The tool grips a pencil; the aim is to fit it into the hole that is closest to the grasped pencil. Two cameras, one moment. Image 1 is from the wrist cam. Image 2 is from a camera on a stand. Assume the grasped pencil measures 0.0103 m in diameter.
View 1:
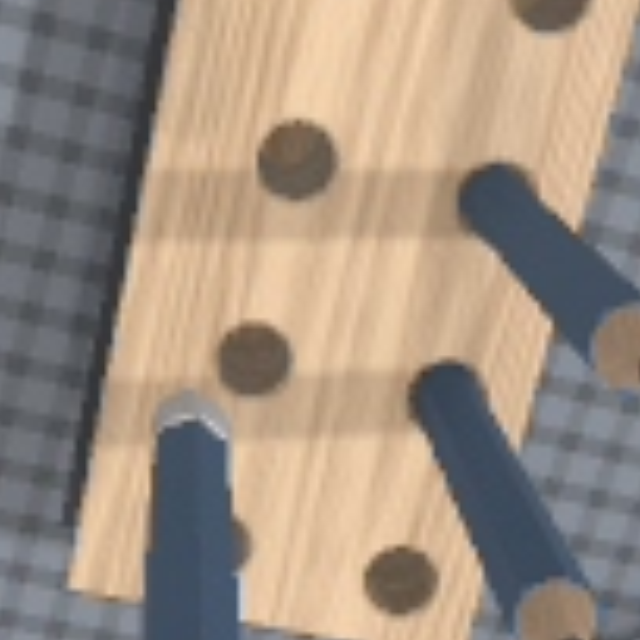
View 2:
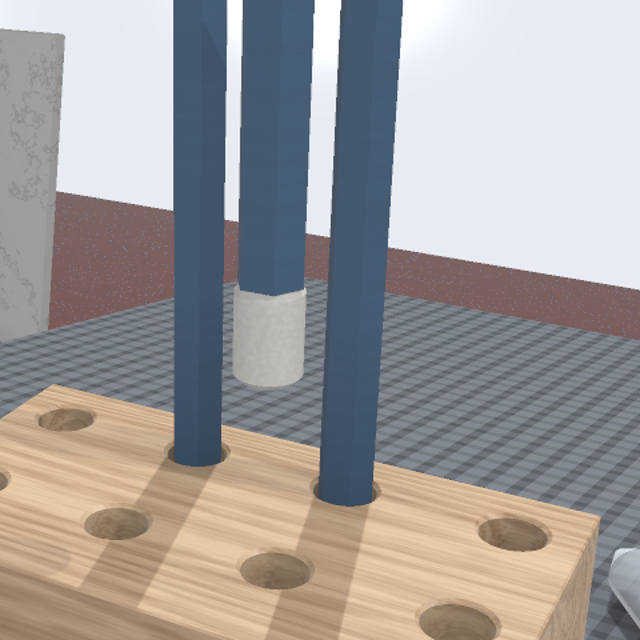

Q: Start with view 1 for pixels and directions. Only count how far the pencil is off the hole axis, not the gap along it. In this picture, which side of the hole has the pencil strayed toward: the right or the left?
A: It has strayed toward the left.
